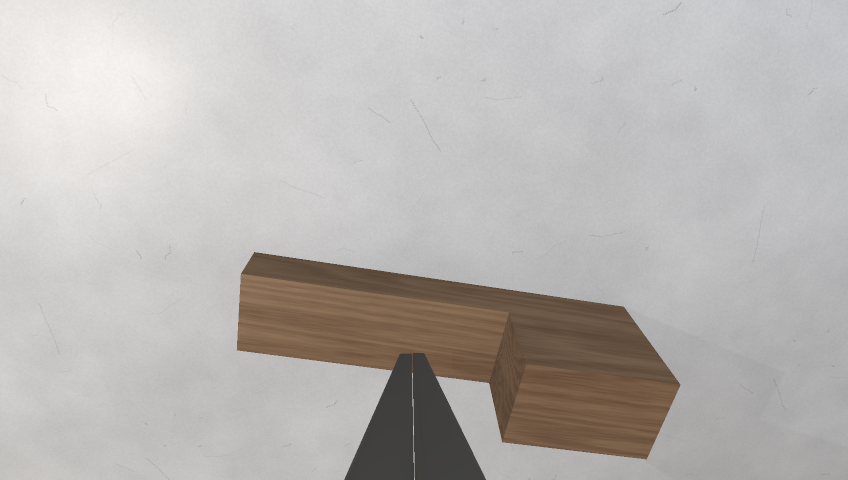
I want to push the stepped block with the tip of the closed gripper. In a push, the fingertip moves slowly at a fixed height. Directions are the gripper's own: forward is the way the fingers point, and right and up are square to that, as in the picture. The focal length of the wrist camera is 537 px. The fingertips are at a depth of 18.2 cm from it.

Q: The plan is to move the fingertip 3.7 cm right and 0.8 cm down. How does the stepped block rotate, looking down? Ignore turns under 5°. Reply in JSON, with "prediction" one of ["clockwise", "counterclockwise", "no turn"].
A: {"prediction": "no turn"}
